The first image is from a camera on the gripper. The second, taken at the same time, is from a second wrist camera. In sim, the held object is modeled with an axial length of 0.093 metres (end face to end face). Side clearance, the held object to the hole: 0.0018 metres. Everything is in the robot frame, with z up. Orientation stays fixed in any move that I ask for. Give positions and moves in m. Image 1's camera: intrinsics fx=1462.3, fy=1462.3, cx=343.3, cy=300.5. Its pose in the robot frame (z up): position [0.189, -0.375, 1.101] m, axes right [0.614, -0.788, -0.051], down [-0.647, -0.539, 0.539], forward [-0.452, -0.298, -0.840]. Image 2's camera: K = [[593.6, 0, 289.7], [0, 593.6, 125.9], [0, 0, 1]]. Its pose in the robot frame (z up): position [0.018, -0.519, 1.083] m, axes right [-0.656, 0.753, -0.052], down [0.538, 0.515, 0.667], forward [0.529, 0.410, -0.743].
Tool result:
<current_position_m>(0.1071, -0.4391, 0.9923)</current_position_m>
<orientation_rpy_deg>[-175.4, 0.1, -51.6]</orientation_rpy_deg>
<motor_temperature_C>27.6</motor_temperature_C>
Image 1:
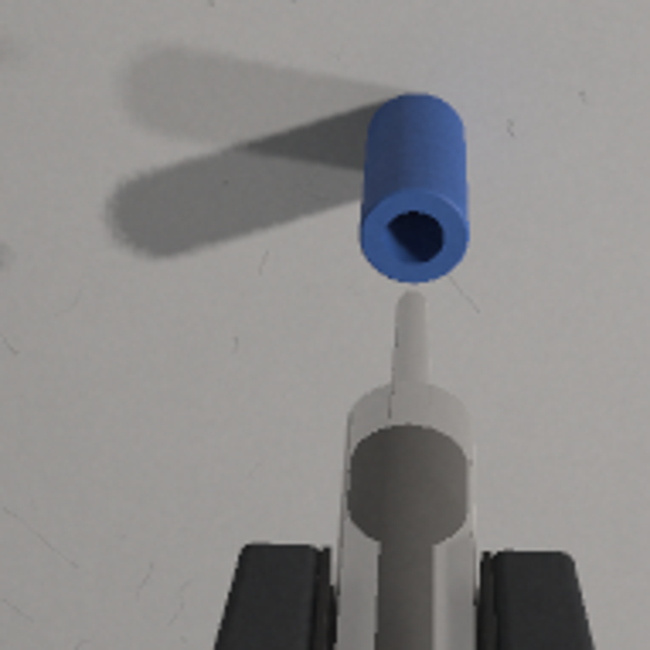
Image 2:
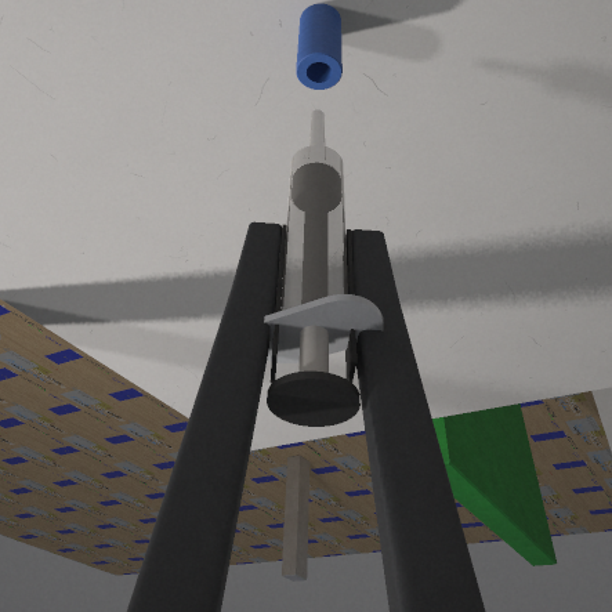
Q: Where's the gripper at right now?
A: (0.1071, -0.4391, 0.9923)

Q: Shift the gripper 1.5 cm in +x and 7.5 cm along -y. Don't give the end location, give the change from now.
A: (0.0150, -0.0750, 0.0000)
